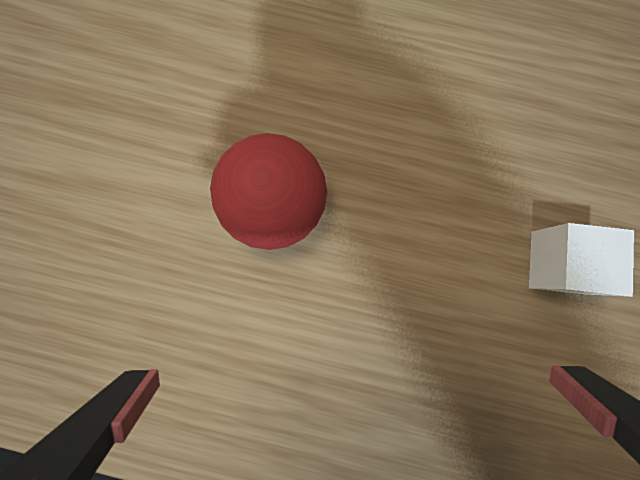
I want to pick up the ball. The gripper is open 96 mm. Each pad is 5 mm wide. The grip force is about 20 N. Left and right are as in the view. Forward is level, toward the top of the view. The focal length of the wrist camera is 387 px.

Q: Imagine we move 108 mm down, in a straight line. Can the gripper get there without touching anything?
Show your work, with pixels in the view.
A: Path of the gripper's tip: (355, 374) to (334, 325)
Height above the table: 139 mm to 31 mm
Nothing is in the way.
Answer: Yes.
